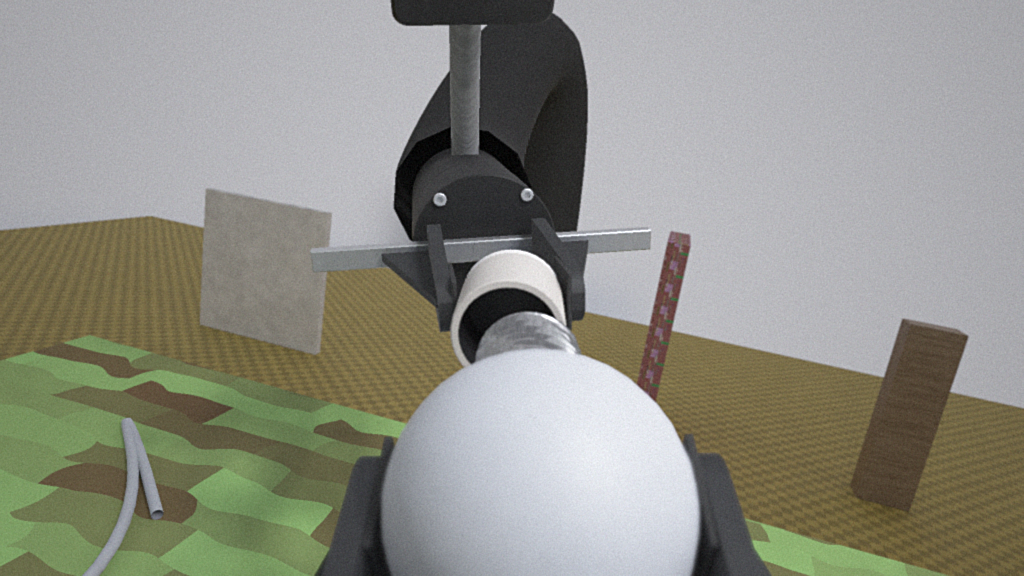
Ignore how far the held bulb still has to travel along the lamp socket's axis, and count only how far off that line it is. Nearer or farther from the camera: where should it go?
farther
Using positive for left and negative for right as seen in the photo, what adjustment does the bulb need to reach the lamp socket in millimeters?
+5.3 mm
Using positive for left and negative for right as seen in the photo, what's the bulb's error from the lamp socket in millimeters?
-5.3 mm
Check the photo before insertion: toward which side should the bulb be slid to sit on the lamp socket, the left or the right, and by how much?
The left, 5.3 mm
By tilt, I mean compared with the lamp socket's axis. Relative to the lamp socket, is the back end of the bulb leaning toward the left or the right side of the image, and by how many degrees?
Toward the right side, 2 degrees
